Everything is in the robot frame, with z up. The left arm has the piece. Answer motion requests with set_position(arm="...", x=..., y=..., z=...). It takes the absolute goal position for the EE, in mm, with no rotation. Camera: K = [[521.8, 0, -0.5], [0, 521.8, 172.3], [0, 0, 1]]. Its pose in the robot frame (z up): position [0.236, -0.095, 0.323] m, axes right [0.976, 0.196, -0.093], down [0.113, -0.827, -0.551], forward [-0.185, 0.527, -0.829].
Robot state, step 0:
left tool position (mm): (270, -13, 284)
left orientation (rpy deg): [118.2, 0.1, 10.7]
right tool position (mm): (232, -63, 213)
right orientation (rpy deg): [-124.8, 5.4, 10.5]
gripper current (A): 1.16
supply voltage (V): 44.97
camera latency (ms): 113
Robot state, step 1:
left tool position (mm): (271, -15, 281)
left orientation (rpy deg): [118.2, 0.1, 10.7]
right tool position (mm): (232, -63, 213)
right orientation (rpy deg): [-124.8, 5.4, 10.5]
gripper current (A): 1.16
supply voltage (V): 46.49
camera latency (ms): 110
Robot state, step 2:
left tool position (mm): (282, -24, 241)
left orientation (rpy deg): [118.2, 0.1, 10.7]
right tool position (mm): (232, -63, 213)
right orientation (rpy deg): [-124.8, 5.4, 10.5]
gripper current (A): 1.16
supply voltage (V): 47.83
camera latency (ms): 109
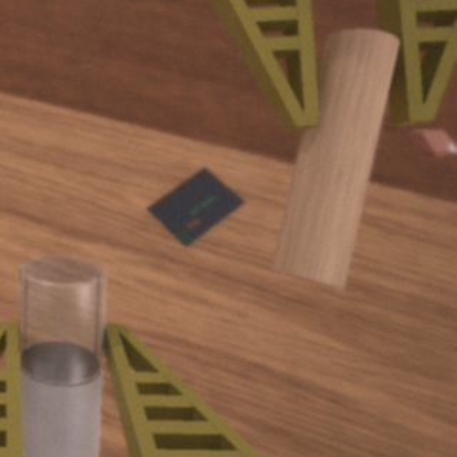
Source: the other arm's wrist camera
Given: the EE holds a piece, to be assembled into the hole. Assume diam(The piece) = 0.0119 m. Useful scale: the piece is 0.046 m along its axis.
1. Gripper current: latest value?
1.16 A

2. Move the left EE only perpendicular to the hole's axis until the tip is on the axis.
set_position(arm="left", x=237, y=-26, z=238)

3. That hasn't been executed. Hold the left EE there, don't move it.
set_position(arm="left", x=282, y=-24, z=241)
